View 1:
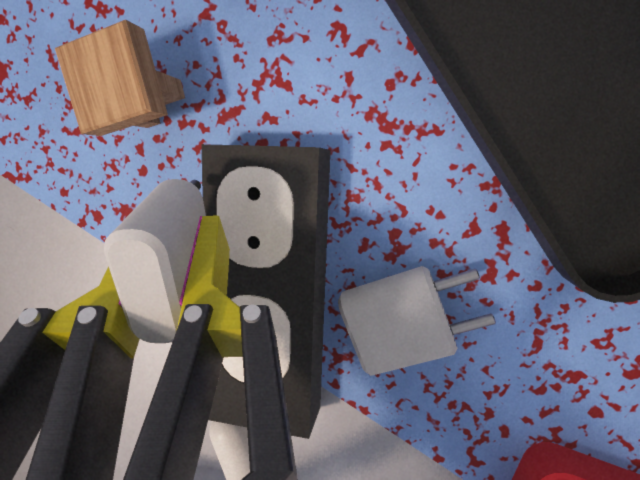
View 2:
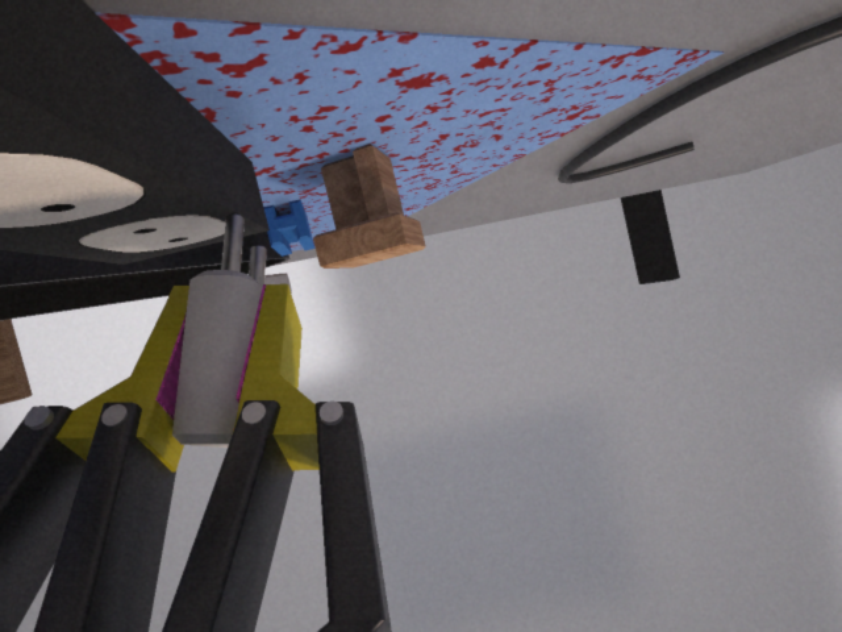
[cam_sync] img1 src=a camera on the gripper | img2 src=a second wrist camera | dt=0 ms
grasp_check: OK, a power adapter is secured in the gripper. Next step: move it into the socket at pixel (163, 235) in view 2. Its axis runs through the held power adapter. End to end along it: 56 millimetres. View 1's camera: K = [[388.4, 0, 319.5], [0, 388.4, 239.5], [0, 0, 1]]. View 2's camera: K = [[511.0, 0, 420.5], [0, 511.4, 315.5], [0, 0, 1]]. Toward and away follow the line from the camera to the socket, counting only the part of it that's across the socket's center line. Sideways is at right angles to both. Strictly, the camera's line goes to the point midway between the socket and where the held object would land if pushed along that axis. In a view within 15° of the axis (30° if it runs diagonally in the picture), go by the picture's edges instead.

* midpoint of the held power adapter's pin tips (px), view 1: (199, 207)
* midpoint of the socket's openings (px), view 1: (253, 218)
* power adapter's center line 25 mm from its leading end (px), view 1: (179, 239)
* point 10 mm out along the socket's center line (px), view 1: (243, 221)
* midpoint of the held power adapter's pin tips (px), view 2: (248, 233)
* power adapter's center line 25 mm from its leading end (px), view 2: (240, 322)
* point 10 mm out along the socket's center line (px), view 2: (172, 273)
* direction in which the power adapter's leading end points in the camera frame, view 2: [-0.01, -0.96, 0.27]
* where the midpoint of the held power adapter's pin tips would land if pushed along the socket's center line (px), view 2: (244, 219)
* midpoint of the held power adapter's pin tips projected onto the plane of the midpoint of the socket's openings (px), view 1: (204, 206)
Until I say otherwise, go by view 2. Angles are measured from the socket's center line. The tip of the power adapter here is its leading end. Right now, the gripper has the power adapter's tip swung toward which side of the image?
Right
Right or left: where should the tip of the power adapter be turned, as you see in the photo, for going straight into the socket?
left
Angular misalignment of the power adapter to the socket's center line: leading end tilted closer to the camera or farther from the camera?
farther
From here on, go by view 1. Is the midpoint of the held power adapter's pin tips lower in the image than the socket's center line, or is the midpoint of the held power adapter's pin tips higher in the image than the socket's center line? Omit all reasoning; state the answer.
higher
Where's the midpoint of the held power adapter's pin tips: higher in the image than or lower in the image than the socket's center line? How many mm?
9.0 mm higher
